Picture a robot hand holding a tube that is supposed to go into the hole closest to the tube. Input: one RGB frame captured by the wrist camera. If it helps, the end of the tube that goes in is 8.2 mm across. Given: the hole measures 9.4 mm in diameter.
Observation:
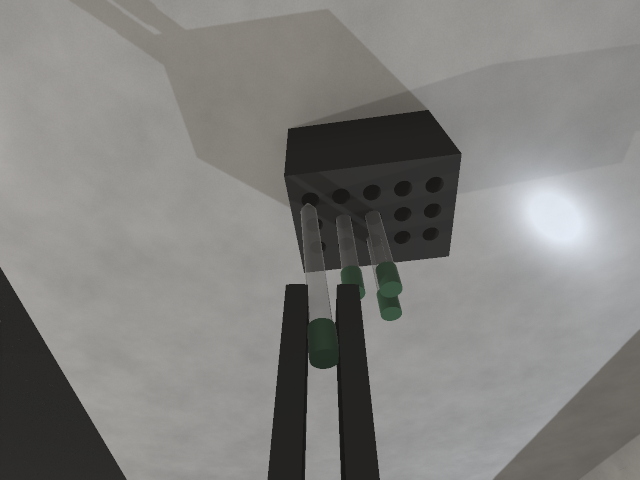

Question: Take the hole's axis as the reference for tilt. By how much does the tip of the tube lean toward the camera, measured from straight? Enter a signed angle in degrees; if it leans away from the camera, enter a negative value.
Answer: -3°
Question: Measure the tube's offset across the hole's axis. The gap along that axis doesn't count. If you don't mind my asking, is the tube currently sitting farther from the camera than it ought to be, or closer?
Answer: farther
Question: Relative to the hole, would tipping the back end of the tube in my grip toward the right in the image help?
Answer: No
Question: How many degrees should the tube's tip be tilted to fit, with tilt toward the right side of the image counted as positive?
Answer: 3°
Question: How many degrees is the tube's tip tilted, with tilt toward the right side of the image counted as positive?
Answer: -3°
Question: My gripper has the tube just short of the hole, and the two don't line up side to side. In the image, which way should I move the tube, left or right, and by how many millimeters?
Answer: Right, 1 mm
